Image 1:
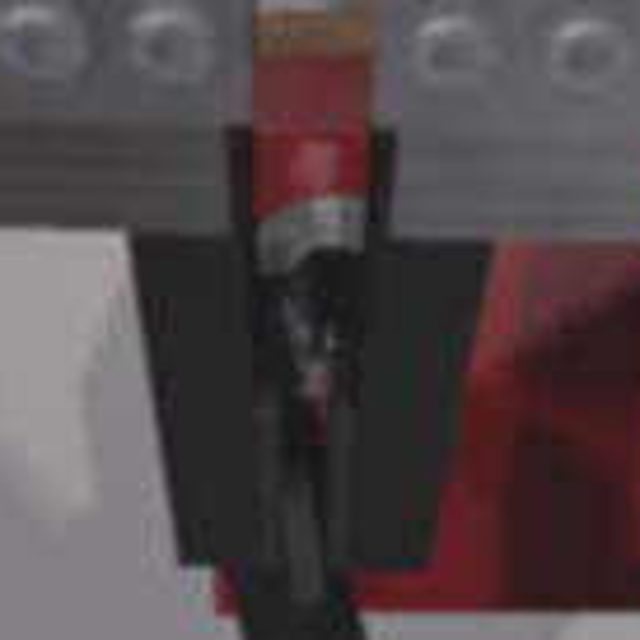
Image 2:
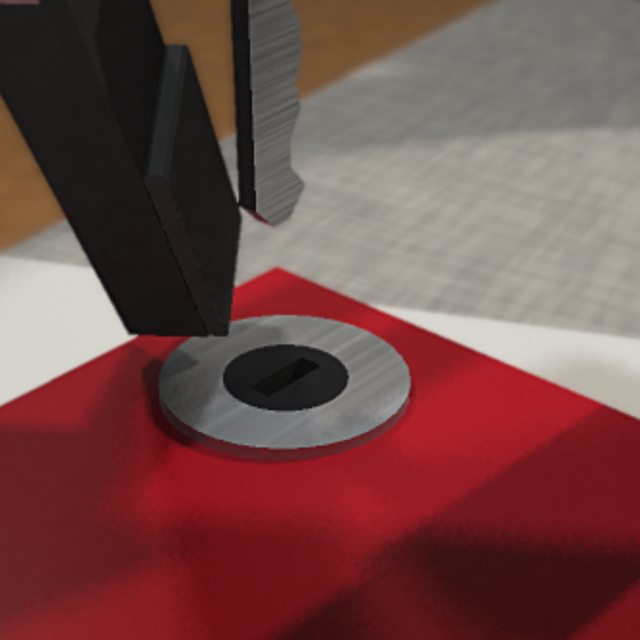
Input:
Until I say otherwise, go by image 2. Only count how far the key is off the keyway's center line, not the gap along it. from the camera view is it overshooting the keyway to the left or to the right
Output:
to the left
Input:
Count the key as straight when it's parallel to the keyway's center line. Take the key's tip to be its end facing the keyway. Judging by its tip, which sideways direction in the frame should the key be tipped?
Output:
Left
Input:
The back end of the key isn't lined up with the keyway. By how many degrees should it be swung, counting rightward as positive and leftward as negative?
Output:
+2°
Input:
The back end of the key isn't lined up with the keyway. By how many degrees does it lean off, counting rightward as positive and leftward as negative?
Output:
-2°
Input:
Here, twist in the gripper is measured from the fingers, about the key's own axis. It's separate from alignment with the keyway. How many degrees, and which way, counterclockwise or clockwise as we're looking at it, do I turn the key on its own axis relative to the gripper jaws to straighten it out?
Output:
7 degrees clockwise
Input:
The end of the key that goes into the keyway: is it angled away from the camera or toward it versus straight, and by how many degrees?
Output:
Away from the camera, 2°
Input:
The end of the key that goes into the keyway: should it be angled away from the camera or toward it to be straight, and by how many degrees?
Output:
Toward the camera, 2°
